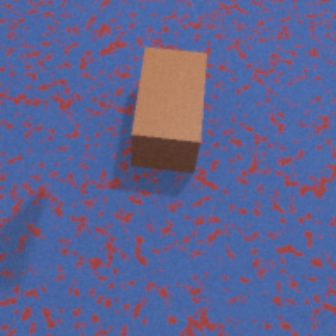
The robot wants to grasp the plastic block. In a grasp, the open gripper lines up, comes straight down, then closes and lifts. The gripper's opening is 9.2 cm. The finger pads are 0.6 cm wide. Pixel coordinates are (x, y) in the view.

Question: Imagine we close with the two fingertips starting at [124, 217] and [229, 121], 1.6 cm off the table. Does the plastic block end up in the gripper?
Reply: No.
